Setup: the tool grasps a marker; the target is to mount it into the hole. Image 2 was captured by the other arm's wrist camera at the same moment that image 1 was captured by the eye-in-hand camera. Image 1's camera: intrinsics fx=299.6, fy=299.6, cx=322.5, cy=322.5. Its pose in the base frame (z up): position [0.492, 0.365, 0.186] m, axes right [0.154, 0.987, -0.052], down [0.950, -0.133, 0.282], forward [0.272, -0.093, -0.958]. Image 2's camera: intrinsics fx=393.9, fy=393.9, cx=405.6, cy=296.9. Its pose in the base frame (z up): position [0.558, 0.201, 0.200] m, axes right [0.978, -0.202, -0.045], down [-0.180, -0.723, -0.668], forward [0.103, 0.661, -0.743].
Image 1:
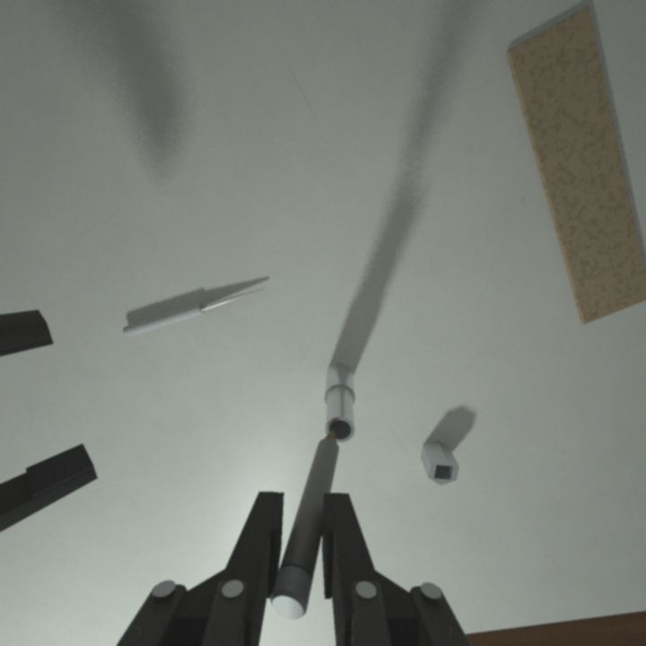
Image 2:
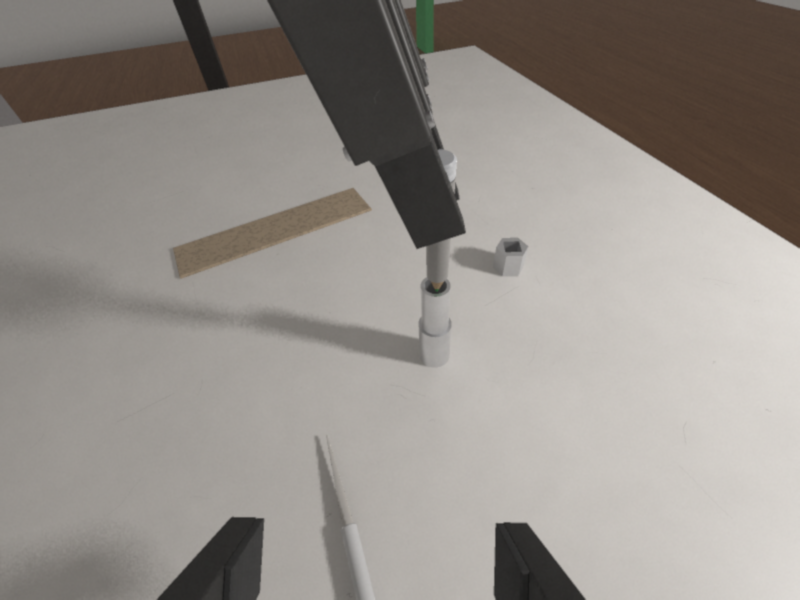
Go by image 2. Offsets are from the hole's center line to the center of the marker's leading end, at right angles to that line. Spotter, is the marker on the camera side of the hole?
Yes
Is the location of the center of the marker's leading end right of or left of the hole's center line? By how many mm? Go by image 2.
0.7 mm right
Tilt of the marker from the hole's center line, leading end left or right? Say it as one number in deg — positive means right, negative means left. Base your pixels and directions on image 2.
-1
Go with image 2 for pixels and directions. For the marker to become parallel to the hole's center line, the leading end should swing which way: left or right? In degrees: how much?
1° right
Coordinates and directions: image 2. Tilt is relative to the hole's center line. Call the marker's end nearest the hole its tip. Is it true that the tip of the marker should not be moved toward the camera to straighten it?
No
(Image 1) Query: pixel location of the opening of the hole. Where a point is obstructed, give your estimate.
(339, 429)
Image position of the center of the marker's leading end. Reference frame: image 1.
(332, 430)
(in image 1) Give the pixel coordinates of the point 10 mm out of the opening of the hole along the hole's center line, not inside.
(339, 441)
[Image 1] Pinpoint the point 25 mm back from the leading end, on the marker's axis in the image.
(325, 461)
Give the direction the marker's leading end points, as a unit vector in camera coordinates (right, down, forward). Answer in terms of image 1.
[0.19, -0.27, 0.94]
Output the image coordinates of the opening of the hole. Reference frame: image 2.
(435, 285)
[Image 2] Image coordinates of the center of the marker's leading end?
(436, 290)
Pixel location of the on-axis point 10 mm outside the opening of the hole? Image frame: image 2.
(435, 273)
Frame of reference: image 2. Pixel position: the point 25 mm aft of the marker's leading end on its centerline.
(437, 262)
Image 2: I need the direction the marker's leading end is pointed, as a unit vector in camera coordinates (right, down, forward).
[0.04, 0.56, 0.83]
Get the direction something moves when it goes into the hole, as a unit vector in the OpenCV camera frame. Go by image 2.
[0.04, 0.67, 0.74]
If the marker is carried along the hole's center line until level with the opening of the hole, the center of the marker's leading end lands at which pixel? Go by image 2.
(436, 290)
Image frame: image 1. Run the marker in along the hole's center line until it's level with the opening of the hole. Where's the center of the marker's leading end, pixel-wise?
(332, 430)
